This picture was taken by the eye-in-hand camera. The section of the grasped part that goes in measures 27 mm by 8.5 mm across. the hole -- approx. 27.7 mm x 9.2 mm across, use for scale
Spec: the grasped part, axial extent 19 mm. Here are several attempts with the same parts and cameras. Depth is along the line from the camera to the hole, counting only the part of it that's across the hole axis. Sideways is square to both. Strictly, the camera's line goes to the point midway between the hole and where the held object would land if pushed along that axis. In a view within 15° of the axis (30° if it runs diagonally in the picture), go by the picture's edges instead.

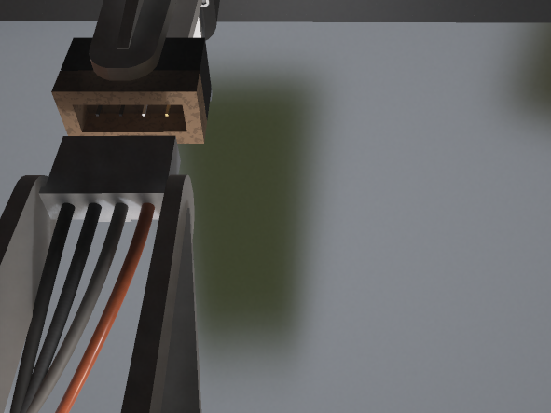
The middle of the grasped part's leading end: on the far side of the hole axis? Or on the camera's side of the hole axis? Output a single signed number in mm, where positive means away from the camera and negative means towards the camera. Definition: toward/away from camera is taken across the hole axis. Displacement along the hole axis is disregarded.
0.0
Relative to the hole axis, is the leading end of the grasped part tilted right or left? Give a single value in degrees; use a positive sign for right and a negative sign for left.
0

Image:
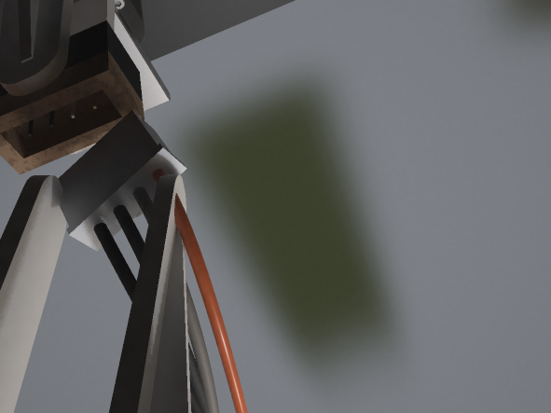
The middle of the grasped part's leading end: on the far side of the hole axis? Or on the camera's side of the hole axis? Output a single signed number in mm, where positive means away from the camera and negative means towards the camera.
2.7
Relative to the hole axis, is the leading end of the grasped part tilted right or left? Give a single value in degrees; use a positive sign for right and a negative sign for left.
-16

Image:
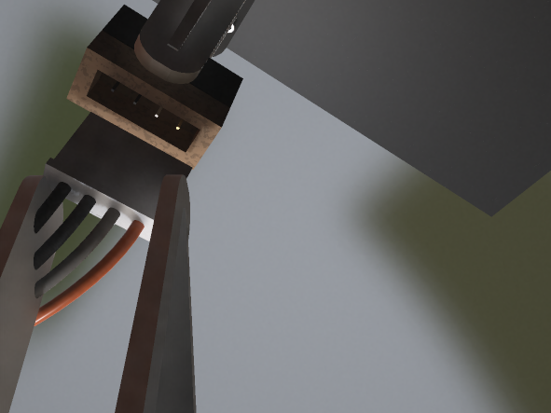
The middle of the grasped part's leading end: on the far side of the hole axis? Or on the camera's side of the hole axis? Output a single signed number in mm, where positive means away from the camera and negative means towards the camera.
4.8
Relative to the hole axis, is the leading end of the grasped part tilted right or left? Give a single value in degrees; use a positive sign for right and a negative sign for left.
2

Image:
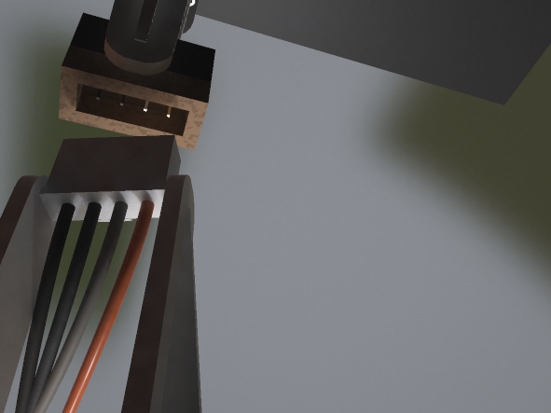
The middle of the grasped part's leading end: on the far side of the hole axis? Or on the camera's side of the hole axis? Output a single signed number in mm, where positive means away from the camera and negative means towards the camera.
2.3
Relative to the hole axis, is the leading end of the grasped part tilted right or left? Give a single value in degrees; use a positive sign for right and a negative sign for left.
1

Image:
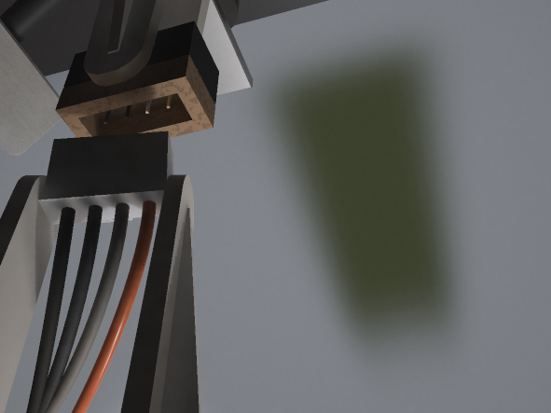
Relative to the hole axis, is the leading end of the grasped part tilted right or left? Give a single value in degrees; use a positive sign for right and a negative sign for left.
-6

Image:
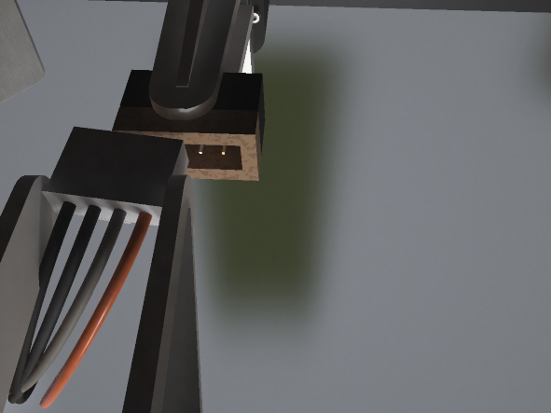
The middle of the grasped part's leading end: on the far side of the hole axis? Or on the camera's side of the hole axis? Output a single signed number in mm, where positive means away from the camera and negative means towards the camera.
-4.4
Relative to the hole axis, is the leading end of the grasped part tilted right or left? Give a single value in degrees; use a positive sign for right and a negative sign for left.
4

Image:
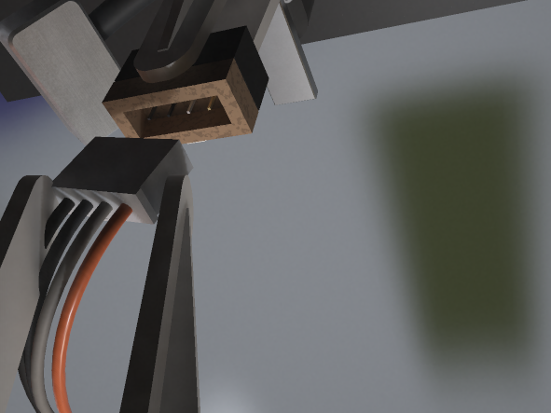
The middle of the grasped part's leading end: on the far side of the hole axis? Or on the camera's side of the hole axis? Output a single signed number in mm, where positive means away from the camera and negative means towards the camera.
2.2
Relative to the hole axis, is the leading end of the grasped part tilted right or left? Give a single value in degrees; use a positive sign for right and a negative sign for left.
13
